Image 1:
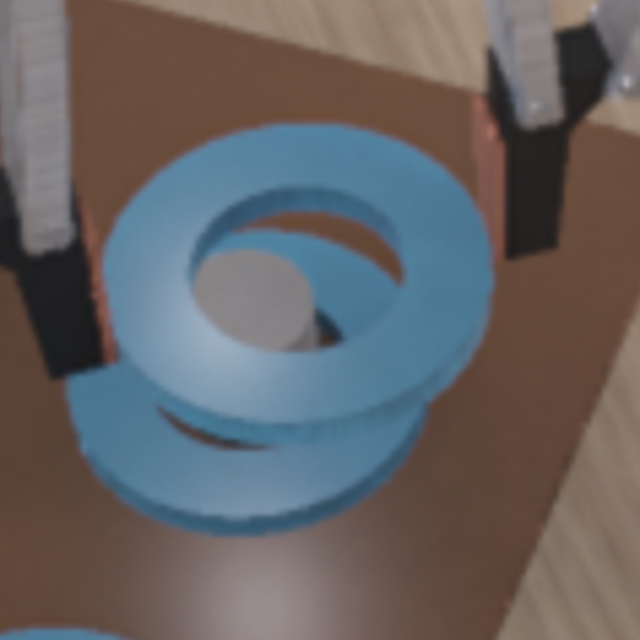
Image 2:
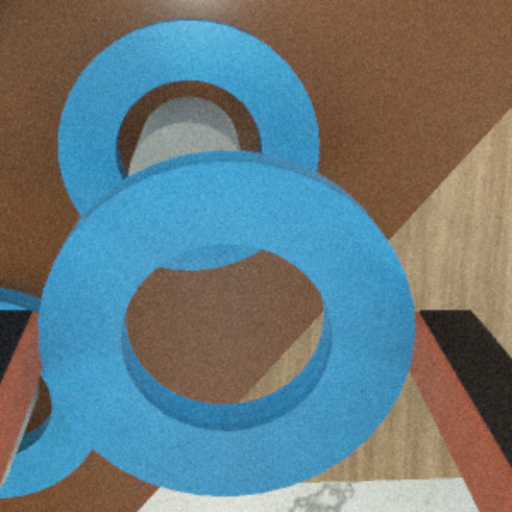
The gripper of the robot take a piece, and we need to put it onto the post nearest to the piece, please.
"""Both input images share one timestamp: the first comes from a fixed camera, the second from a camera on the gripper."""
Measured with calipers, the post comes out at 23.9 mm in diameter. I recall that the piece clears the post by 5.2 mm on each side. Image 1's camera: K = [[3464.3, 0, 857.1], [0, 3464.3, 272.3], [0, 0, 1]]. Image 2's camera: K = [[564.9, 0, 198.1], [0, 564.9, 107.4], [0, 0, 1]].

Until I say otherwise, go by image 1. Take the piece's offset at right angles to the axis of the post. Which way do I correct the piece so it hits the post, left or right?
left
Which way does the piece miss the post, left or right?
right
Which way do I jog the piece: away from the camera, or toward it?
away
